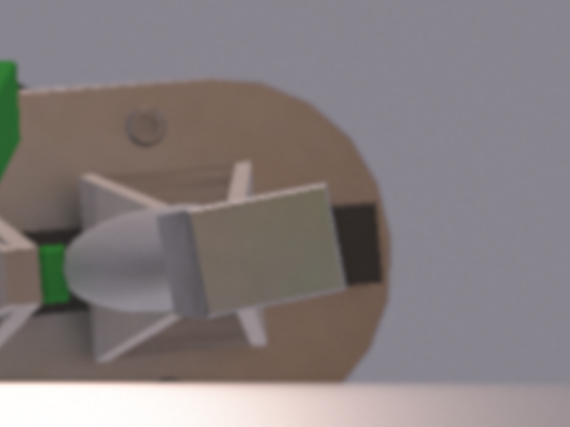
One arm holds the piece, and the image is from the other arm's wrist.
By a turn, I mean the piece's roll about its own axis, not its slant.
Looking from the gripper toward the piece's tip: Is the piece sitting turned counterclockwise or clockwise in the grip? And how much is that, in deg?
6° clockwise
